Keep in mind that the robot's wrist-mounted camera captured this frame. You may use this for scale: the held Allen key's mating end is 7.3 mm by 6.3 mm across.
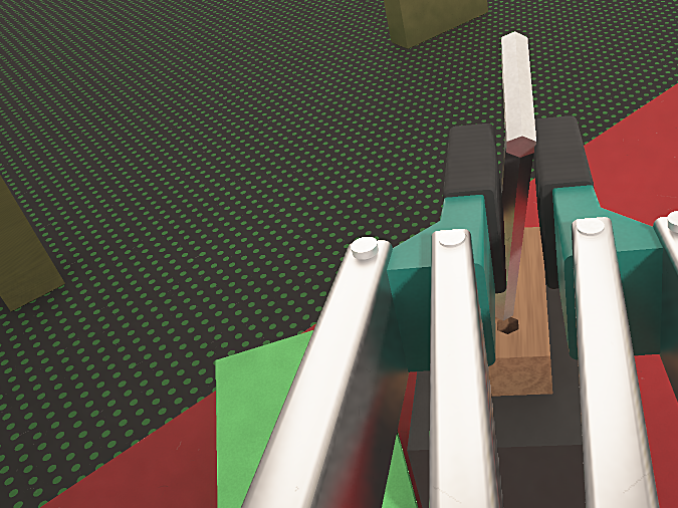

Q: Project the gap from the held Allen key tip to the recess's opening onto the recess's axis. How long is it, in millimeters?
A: 4.2 mm

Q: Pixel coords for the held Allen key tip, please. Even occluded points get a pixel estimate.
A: (502, 310)

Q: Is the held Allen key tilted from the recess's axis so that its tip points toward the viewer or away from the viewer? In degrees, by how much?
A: 18 degrees away

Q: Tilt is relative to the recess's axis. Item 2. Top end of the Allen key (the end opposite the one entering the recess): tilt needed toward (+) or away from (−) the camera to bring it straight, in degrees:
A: -18°

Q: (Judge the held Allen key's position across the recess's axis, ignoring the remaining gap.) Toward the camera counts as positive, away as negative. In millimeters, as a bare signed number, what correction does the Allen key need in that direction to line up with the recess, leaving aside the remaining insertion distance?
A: 2.2

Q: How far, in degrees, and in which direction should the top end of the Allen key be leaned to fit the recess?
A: 6° to the left

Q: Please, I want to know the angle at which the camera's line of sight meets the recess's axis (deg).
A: 43

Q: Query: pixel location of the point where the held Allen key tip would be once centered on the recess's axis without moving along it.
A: (506, 315)

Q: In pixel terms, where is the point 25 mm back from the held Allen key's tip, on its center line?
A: (506, 270)

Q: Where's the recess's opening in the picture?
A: (507, 325)

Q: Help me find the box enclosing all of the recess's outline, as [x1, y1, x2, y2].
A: [497, 316, 518, 334]

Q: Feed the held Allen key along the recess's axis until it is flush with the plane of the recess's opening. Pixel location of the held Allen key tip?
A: (503, 320)
